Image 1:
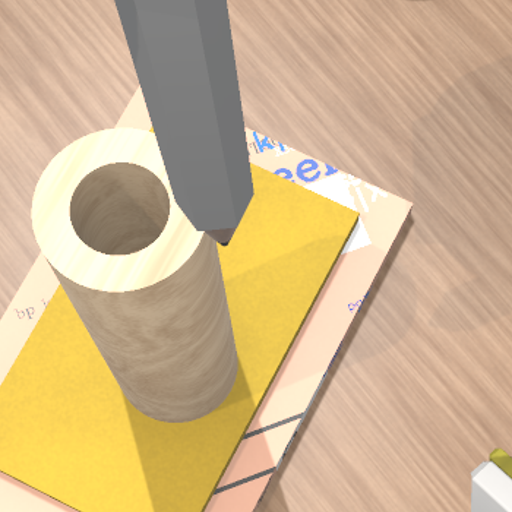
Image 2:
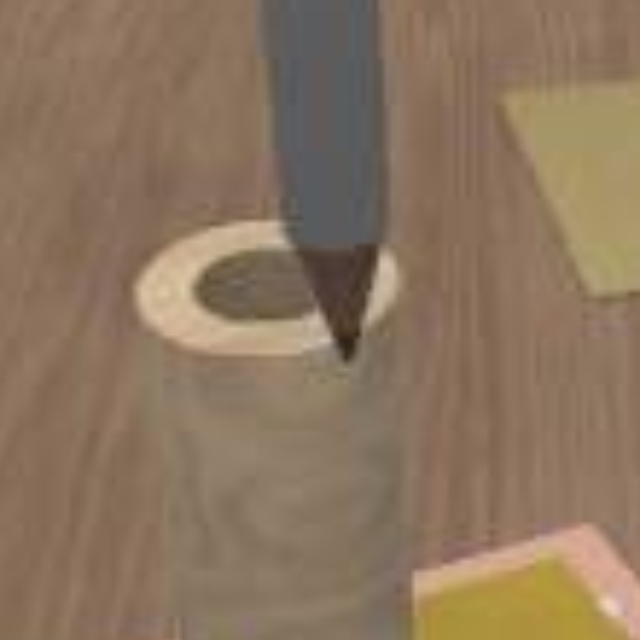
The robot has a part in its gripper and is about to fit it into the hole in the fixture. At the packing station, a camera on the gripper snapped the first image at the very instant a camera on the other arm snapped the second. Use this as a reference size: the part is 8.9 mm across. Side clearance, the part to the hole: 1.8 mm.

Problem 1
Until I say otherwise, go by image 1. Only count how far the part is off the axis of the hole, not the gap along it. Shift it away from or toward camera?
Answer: Away
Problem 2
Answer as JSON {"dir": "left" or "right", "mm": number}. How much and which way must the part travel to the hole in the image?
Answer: {"dir": "left", "mm": 11}
